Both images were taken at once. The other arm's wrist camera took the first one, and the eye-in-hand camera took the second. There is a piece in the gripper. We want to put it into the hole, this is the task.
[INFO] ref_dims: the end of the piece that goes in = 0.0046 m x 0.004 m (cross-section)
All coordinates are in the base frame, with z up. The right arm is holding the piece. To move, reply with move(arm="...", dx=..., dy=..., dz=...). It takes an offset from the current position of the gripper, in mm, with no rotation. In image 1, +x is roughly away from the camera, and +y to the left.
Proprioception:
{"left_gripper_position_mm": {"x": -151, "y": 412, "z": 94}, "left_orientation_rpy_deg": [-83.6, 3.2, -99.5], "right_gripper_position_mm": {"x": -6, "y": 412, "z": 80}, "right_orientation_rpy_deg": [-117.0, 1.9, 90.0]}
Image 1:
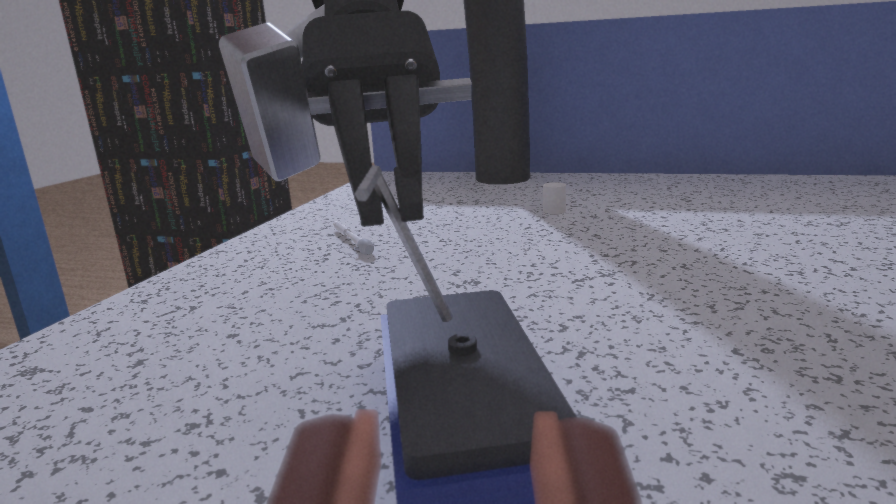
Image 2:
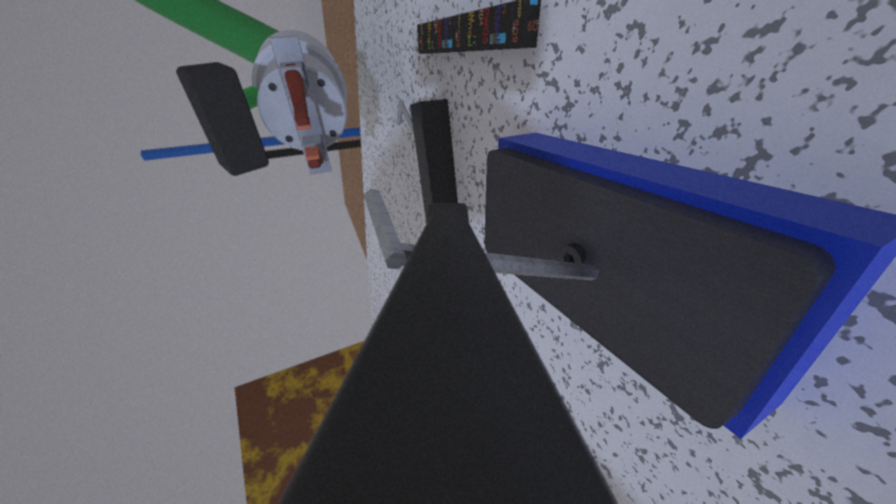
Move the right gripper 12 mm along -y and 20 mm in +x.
move(arm="right", dx=20, dy=-12, dz=0)

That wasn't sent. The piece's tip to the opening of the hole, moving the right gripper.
move(arm="right", dx=-12, dy=-3, dz=-3)
